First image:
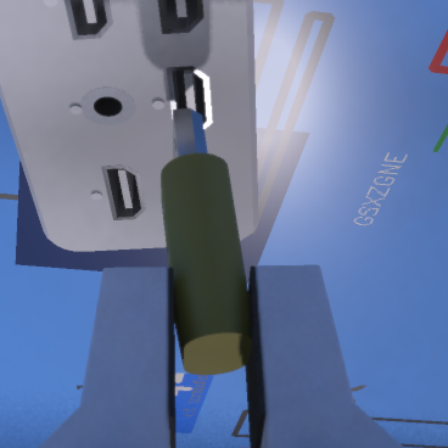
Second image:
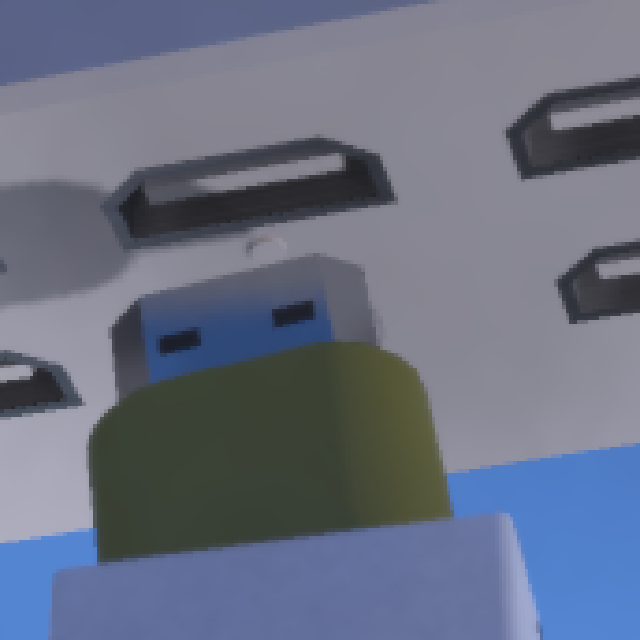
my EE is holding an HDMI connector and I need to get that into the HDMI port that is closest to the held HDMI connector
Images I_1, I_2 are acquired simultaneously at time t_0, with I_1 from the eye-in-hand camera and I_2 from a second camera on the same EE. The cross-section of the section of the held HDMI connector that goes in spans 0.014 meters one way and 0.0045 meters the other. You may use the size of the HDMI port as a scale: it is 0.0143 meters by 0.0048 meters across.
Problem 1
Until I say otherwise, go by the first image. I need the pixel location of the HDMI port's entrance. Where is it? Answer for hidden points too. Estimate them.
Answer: (190, 101)
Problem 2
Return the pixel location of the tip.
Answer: (187, 132)
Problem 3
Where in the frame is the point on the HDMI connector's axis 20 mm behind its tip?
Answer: (202, 247)
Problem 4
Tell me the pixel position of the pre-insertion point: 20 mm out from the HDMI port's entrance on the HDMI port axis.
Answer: (192, 199)
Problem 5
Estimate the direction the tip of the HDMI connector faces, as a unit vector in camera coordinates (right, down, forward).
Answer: [-0.11, -0.83, 0.55]
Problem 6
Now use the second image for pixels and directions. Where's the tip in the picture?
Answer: (236, 300)
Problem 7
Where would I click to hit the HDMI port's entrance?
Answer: (242, 190)
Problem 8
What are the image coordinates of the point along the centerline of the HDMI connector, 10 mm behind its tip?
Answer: (258, 436)
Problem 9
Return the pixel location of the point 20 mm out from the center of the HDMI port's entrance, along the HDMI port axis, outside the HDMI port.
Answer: (238, 491)
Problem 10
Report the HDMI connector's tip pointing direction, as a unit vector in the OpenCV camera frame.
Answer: [-0.12, -0.67, 0.73]
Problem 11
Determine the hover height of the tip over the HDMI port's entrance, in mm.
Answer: 7.1
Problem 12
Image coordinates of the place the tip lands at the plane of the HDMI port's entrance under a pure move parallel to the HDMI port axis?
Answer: (238, 198)
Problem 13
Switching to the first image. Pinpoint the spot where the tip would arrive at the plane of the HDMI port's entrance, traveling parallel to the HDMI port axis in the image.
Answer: (186, 99)
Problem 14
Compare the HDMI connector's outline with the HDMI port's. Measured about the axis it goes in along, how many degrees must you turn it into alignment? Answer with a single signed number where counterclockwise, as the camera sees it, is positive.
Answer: +4 degrees
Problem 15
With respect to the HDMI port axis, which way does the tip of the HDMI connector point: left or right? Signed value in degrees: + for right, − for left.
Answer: -6
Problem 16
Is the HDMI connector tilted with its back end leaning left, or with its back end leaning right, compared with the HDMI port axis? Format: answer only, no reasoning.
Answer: right
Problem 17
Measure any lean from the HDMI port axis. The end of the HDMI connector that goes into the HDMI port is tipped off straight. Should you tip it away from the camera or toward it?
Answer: away
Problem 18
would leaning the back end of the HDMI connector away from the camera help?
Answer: no
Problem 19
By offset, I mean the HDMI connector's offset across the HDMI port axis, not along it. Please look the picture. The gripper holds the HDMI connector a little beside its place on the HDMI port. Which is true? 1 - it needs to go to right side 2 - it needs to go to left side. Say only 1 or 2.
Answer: 1
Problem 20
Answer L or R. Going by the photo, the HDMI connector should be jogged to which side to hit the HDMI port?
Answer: R
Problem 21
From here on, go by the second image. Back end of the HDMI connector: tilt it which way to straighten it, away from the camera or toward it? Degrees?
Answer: Away from the camera, 7°
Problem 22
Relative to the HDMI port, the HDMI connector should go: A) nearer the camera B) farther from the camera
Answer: A
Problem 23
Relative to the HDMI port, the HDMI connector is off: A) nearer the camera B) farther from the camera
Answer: B
